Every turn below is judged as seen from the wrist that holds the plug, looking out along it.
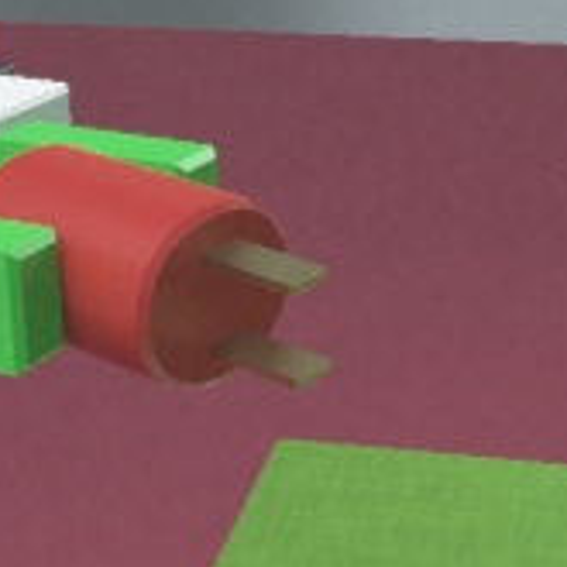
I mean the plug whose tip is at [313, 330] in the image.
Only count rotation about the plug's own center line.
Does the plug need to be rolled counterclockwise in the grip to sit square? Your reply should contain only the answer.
yes

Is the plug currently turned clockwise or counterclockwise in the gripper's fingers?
clockwise
